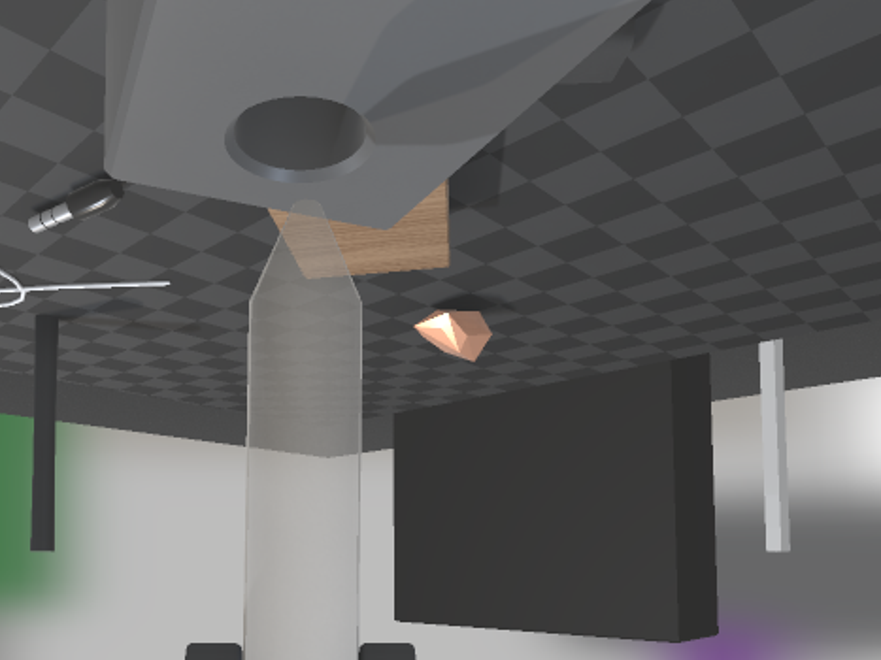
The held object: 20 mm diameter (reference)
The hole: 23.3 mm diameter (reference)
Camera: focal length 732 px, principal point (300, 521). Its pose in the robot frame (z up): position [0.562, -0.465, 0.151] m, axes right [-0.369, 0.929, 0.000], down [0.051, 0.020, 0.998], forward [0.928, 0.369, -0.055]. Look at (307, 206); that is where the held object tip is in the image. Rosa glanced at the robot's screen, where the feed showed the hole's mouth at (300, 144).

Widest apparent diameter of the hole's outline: 132 px
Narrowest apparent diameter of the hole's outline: 75 px
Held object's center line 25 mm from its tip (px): (305, 344)
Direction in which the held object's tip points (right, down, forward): [0.01, -1.00, 0.05]
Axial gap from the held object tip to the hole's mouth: 10.3 mm
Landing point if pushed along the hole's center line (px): (307, 150)
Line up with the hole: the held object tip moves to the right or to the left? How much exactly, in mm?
1.3 mm left
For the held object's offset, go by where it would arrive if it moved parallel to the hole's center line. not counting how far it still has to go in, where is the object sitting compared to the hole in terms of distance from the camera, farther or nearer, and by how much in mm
farther, 1.8 mm
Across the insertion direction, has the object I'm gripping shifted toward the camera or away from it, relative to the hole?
It has shifted away from the camera.
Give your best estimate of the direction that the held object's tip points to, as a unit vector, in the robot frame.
[-0.01, 0.01, -1.00]
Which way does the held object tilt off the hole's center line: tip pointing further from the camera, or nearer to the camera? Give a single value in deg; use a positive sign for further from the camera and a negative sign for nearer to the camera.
0
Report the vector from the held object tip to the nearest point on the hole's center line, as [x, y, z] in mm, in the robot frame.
[-1.2, -1.9, 0.0]
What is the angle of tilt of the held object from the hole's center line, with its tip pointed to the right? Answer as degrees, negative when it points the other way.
1
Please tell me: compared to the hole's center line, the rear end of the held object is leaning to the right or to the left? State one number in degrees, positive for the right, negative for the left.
-1
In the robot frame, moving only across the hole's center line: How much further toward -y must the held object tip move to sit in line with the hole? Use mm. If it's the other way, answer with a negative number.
1.9
